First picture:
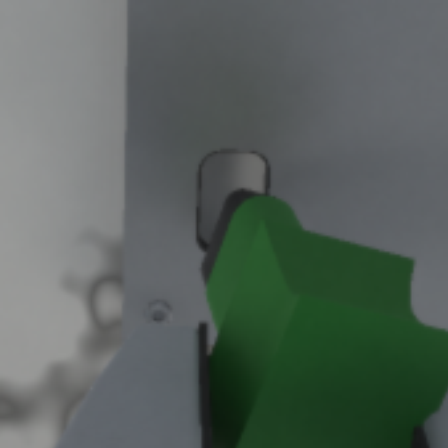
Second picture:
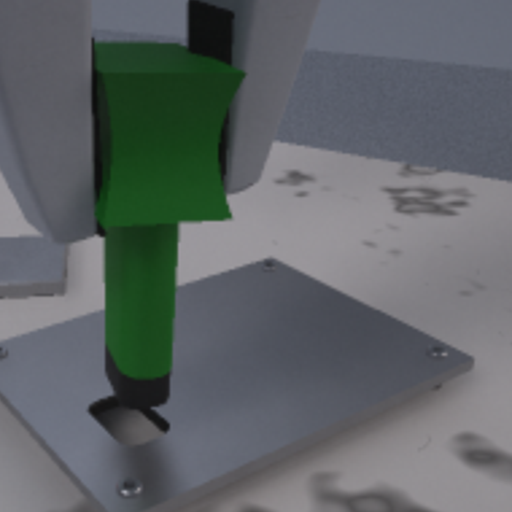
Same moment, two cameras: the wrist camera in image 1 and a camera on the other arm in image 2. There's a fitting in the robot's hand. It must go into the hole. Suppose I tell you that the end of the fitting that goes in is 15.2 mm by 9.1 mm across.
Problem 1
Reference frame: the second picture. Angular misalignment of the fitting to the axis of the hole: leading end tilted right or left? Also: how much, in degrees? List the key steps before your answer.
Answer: Leading end at (136, 386)
50 mm back along its center line: (143, 90)
If it were straight, that would be at (122, 92)
The difference has a component of 22.0 px right
At about 6.96 px/mm, that's 22.0 / 6.96 = 3.2 mm
Its tail end leans asin(3.2 / 50) = 4° that way, so its leading end points left
Final answer: 4° left
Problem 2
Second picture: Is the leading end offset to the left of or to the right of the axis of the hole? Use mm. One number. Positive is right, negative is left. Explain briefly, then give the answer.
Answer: Leading end at (136, 386), hole at (128, 417)
Gap along the axis ≈ 7.9 mm
Pushed straight in, it lands at (137, 422)
Its miss has a component of 9.5 px right
Scale that way ≈ 5.35 px/mm
Offset = 9.5 / 5.35 = 1.8 mm
Final answer: 1.8
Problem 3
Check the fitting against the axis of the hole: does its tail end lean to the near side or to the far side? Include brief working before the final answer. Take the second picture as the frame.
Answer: Leading end at (136, 386)
50 mm back along its center line: (143, 90)
If it were straight, that would be at (122, 92)
The difference has a component of 2.6 px to the far side
At about 1.52 px/mm, that's 2.6 / 1.52 = 1.7 mm
Its tail end leans asin(1.7 / 50) = 2° that way, so its leading end points to the near side
Final answer: far side
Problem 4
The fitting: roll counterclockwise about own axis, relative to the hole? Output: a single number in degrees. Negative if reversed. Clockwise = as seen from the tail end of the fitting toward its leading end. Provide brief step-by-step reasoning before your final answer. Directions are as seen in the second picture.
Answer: Across its leading end, its midline runs from (112, 389) to (159, 384)
Matched to the hole, that would run from (115, 393) to (156, 380)
So it's rolled about 17° clockwise
Final answer: -17
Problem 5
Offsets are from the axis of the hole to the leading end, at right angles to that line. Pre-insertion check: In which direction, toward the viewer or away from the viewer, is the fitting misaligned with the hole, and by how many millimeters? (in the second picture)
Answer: Toward the viewer, 1.6 mm
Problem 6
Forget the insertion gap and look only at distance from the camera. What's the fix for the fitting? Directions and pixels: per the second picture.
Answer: Move it away from the camera.
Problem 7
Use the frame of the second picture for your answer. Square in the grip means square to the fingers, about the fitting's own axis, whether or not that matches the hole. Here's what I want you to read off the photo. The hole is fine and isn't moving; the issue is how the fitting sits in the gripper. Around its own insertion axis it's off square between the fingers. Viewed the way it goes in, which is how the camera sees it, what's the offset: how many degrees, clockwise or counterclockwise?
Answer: 17 degrees clockwise
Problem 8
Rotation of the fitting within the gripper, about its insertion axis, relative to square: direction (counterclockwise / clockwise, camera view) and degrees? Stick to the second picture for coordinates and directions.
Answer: clockwise, 17°
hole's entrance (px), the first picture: (232, 204)
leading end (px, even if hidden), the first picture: (242, 238)
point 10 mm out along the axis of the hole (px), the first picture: (239, 229)
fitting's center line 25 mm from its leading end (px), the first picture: (276, 316)
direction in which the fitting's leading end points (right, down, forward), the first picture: [-0.10, -0.26, 0.96]
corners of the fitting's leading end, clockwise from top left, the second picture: (103, 370), (148, 365), (170, 404), (122, 410)
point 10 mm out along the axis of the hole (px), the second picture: (125, 372)
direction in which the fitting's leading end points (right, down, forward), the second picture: [-0.04, 0.85, 0.53]
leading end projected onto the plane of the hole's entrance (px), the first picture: (237, 218)
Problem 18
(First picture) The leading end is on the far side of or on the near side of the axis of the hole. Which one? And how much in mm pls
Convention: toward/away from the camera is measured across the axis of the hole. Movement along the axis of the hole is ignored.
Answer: 2.4 mm to the far side
